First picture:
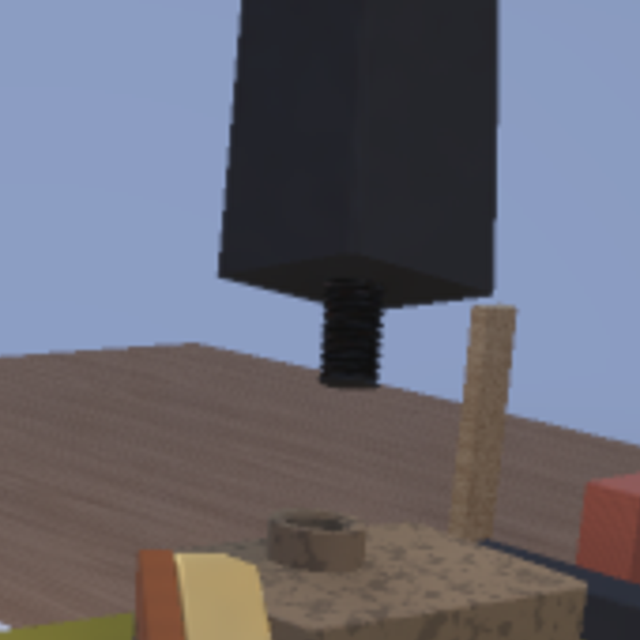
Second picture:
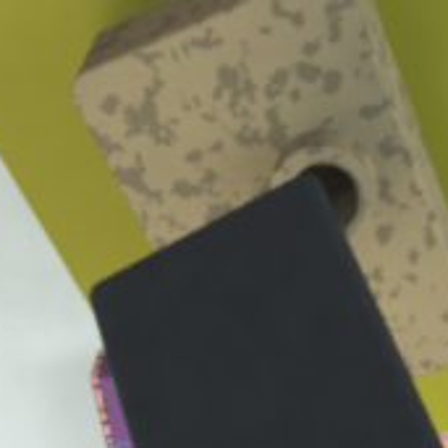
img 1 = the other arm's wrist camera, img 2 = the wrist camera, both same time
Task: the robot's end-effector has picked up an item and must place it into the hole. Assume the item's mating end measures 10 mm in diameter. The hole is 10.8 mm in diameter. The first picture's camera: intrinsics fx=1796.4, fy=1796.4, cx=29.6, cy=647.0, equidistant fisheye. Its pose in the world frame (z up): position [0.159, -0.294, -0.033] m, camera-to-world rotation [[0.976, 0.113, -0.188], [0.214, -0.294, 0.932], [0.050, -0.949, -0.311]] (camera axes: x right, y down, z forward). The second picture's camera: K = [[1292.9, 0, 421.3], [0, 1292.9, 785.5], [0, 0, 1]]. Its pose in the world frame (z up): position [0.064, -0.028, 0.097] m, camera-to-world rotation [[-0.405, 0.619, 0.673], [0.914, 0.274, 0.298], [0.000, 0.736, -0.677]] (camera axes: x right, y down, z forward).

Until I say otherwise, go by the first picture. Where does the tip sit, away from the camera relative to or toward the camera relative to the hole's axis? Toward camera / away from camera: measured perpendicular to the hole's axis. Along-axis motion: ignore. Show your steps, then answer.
The first picture: tip at (348, 385), hole at (318, 520)
The second picture: tip at (228, 266), hole at (324, 202)
Let g be the gap along the axis, d the offset away from the first picture's camera, and s the offset to the right in the first picture
s ≈ 2.9 mm
In the first picture it looks 21.2 mm out along the axis: 0.97 g + 0.23 d = 21.2
In the second picture it looks -12.0 mm across the axis (right is positive): 0.98 d - 0.21 s = -12.0
Solving: g = 24.6 mm, d = -11.6 mm
So: toward

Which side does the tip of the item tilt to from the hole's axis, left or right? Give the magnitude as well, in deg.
right, 1°

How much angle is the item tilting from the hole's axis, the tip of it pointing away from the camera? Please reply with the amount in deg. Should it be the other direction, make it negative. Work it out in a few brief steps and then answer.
If it were straight, the item would be seen about 81° from end-on
It's seen about 99° from end-on
Its back end leans 99 - 81 = 18° away from the camera, so its tip points toward the camera
So: -18

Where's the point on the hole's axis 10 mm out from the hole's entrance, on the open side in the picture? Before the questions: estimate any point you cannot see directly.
(323, 460)

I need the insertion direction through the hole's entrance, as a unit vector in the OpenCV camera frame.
[-0.05, 0.95, 0.31]

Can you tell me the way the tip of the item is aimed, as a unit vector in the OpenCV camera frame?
[-0.08, 1.00, 0.01]

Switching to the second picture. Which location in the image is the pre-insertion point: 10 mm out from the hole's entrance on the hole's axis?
(320, 231)

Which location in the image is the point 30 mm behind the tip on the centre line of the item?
(277, 394)

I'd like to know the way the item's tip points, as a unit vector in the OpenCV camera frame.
[-0.29, -0.77, 0.57]

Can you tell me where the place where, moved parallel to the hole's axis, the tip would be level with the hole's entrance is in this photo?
(245, 191)

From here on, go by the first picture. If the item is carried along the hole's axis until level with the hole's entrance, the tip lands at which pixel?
(334, 539)
